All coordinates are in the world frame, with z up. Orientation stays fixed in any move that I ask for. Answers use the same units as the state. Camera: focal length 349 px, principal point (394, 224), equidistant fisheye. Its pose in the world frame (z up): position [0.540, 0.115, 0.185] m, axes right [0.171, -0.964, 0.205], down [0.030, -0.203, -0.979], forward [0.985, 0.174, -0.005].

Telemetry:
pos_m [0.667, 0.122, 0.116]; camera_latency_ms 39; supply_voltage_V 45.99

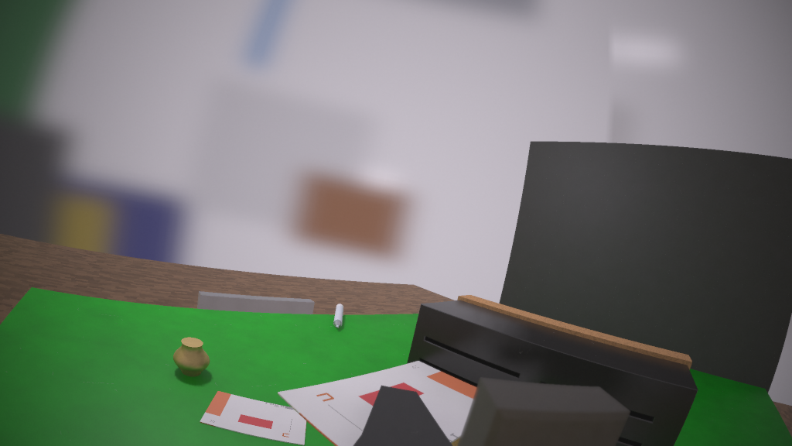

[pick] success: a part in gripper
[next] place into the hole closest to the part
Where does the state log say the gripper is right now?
[0.667, 0.122, 0.116]
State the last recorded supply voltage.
45.99 V
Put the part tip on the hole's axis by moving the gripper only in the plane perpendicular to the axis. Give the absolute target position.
[0.667, 0.122, 0.116]
